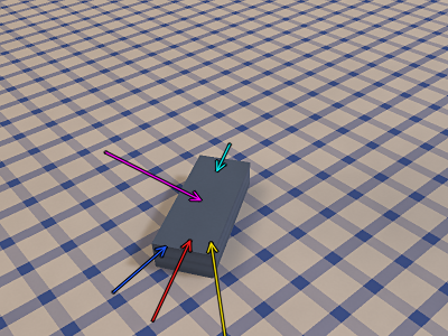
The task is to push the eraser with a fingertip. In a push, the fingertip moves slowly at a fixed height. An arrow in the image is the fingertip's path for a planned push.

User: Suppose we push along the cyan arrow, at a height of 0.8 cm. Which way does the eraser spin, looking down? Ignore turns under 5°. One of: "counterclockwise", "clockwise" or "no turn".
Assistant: no turn
